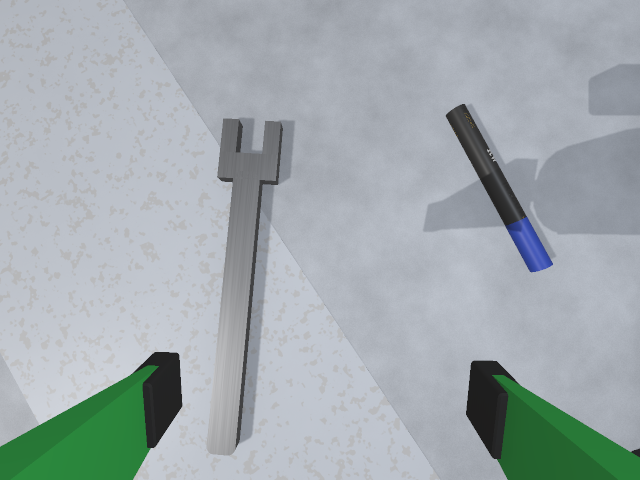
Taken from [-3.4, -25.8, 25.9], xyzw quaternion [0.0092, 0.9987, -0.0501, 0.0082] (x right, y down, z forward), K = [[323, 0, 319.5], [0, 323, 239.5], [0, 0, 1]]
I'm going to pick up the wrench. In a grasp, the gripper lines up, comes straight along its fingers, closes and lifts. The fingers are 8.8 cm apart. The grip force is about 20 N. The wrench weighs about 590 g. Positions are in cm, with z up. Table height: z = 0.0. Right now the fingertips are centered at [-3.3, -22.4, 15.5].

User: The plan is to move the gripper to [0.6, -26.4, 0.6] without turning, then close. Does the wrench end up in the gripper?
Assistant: Yes

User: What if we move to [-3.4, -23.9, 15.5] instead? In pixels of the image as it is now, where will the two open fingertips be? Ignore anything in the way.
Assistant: [185, 330] and [467, 337]
